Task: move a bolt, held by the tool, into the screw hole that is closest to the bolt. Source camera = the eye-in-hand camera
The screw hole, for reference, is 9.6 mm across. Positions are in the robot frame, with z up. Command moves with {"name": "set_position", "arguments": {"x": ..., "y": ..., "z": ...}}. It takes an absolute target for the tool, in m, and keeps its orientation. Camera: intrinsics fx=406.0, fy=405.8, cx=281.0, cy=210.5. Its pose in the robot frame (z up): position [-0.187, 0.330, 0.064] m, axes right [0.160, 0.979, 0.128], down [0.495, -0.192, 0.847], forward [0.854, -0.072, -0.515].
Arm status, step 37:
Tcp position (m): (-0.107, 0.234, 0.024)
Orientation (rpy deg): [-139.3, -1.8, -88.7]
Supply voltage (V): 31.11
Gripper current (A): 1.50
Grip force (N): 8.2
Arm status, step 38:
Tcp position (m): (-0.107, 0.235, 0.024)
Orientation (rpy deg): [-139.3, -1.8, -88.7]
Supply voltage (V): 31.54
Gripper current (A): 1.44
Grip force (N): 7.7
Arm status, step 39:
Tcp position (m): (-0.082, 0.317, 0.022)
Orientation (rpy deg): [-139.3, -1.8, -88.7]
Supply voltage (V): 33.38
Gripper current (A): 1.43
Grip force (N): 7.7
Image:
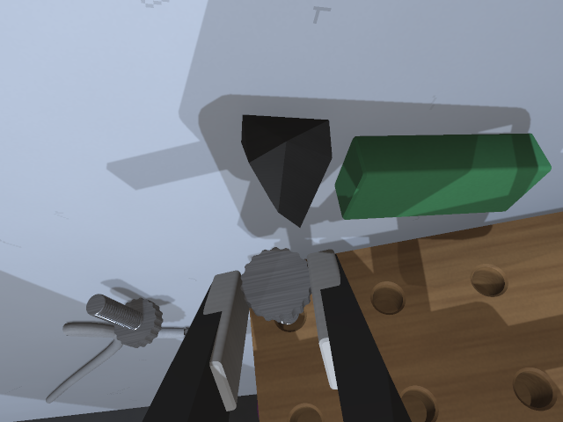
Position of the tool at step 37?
(-0.107, 0.234, 0.024)
